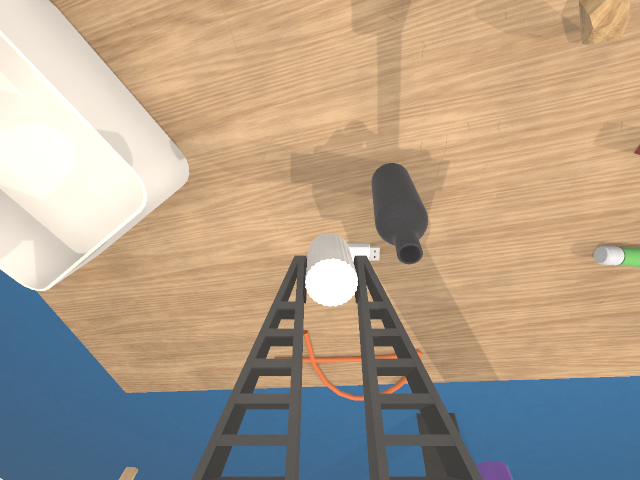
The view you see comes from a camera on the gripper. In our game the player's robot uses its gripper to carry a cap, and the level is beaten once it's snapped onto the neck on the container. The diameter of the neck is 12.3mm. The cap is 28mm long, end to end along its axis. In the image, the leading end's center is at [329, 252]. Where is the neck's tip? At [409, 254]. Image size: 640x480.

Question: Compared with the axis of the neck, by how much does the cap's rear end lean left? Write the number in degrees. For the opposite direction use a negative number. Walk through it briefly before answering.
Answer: Leading end at [329, 252]
20 mm back along its center line: [330, 273]
If it were straight, that would be at [323, 283]
The difference has a component of 8.6 px right
At about 2.85 px/mm, that's 8.6 / 2.85 = 3.0 mm
Its rear end leans asin(3.0 / 20) = 9° that way, so its leading end points left
So: -9
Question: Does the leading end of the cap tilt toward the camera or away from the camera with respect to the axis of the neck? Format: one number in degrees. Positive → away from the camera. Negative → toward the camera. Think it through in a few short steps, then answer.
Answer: Leading end at [329, 252]
20 mm back along its center line: [330, 273]
If it were straight, that would be at [323, 283]
The difference has a component of 8.8 px toward the camera
At about 2.36 px/mm, that's 8.8 / 2.36 = 3.7 mm
Its rear end leans asin(3.7 / 20) = 11° that way, so its leading end points away from the camera
So: +11
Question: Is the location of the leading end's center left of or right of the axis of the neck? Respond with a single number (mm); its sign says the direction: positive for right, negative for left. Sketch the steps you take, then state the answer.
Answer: Leading end at [329, 252], neck at [409, 254]
Gap along the axis ≈ 24.3 mm
Pushed straight on, it lands at [333, 226]
Its miss has a component of 74.1 px left
Scale that way ≈ 2.09 px/mm
Offset = 74.1 / 2.09 = 35.5 mm
So: -35.5
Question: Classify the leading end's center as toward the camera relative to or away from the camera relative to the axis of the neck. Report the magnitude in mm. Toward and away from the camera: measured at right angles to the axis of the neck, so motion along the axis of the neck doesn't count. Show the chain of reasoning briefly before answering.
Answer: Leading end at [329, 252], neck at [409, 254]
Gap along the axis ≈ 24.3 mm
Pushed straight on, it lands at [333, 226]
Its miss has a component of 32.8 px toward the camera
Scale that way ≈ 1.79 px/mm
Offset = 32.8 / 1.79 = 18.3 mm
So: Toward, 18.3 mm
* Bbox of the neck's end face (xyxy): [397, 243, 423, 264]
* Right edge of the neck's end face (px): [423, 253]
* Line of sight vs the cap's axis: 20°
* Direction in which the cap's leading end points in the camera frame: [0.00, -0.31, 0.95]
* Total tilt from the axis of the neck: 14°
